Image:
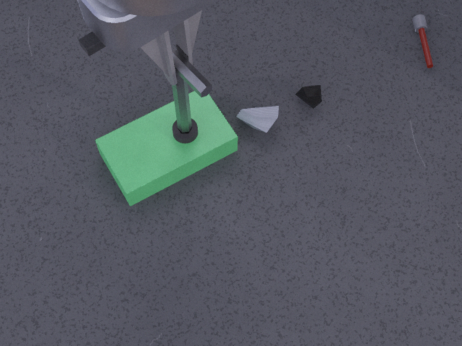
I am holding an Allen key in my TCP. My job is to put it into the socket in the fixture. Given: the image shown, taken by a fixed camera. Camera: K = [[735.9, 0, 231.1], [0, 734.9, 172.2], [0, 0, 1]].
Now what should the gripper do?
Twist the Allen key 10° clockwise, as seen from its tail end. Then guide it straight in.
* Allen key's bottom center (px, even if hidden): (184, 127)
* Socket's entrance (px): (184, 127)
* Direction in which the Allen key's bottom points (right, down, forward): [0.00, 0.44, 0.90]
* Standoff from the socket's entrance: 1.1 mm
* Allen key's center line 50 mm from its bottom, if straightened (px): (180, 86)
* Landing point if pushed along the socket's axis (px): (184, 127)
